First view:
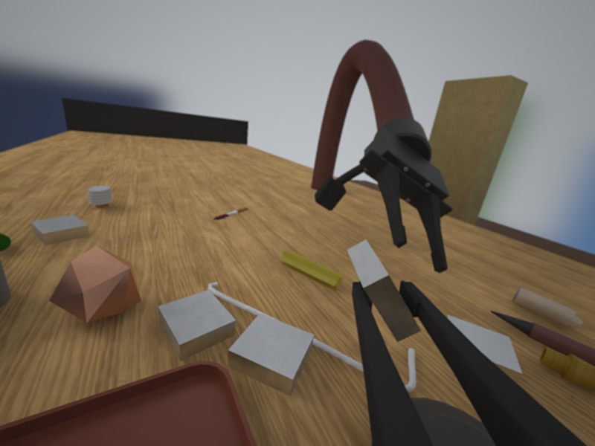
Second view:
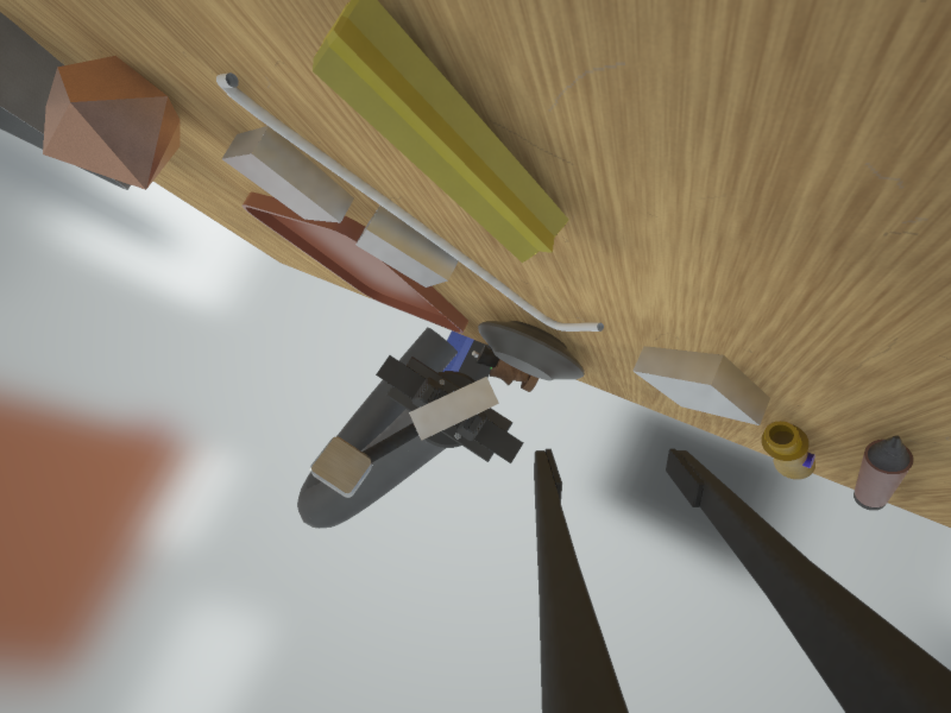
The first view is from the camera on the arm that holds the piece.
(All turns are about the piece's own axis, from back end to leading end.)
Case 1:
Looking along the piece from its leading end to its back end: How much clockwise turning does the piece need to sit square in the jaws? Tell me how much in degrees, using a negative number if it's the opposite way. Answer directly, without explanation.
-32
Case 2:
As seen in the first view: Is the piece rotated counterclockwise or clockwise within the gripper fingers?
Counterclockwise
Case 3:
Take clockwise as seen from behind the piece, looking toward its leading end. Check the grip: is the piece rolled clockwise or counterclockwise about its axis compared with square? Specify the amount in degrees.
Counterclockwise, 32°
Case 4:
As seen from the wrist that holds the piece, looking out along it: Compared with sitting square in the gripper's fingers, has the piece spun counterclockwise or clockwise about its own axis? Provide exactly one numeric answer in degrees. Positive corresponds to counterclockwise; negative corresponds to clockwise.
32
